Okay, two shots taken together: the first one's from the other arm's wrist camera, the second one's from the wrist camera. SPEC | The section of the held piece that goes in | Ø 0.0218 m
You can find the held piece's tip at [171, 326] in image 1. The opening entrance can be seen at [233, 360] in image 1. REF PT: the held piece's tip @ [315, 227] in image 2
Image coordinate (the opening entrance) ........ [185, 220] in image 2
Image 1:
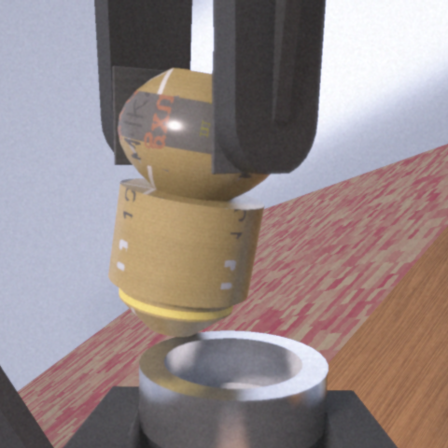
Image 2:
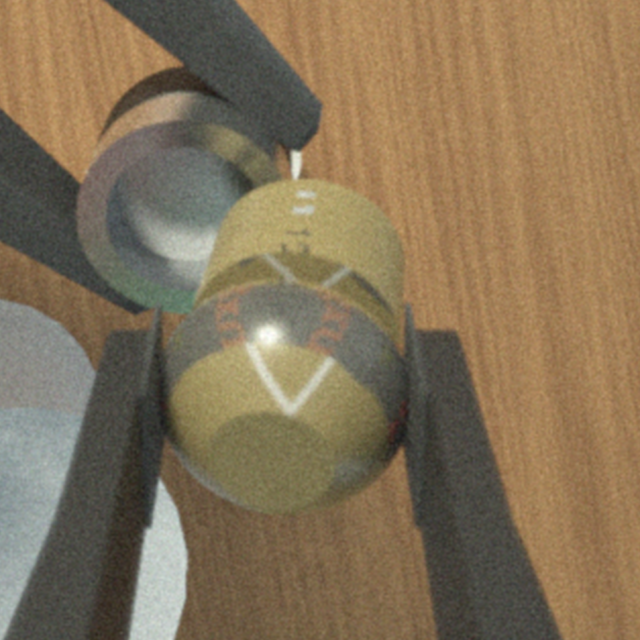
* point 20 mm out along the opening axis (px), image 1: [235, 243]
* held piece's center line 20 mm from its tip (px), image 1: [187, 225]
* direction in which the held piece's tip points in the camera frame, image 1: [-0.16, 0.96, 0.23]
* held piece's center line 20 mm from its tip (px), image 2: [299, 311]
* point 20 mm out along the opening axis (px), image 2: [173, 291]
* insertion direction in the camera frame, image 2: [0.00, -0.38, 0.92]
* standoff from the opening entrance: 0.9 mm
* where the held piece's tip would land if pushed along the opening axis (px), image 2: [315, 224]
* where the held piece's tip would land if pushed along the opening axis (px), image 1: [171, 331]

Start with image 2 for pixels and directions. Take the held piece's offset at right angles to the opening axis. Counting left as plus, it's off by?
-18.9 mm

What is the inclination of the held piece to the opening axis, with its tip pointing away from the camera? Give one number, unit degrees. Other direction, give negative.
-5.6

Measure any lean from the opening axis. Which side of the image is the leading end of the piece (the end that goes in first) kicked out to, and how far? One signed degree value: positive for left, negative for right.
-7.0°

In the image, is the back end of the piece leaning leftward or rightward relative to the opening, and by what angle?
Leftward, 7.0°
